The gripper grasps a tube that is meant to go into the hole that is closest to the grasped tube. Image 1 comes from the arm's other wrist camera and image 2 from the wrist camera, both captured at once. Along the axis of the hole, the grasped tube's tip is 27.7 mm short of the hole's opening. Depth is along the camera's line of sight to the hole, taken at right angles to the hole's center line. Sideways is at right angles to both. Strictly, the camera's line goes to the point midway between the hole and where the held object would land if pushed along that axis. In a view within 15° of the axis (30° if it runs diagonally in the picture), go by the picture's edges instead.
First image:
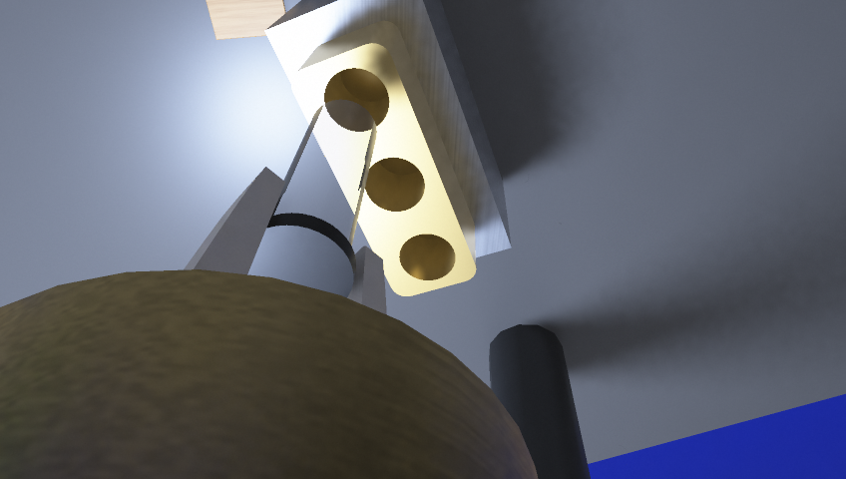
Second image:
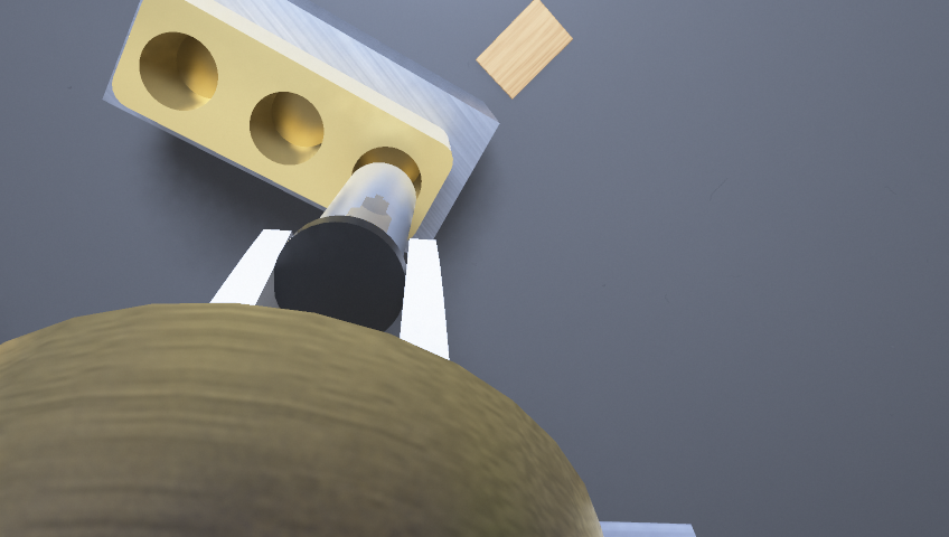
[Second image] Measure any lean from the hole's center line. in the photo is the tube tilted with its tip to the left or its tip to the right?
right
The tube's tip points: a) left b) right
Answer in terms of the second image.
b
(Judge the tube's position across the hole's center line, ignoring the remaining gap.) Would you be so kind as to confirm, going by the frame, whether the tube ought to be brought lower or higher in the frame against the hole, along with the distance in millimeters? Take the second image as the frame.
Lower, 1.2 mm
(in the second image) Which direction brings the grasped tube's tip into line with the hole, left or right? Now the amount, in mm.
0.5 mm right
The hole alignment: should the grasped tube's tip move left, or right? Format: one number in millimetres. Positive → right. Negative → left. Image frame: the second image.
+0.5
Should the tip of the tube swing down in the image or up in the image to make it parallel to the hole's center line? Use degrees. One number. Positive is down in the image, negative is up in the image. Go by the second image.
-1
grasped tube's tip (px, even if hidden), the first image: (344, 129)
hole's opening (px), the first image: (356, 100)
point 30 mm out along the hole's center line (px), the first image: (343, 129)
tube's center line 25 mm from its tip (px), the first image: (333, 162)
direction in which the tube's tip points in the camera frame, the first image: [0.03, -0.58, 0.82]
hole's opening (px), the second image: (386, 181)
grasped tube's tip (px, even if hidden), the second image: (380, 197)
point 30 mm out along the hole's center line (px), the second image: (382, 202)
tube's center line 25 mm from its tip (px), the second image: (371, 216)
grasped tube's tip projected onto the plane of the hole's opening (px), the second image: (385, 178)
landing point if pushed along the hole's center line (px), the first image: (356, 103)
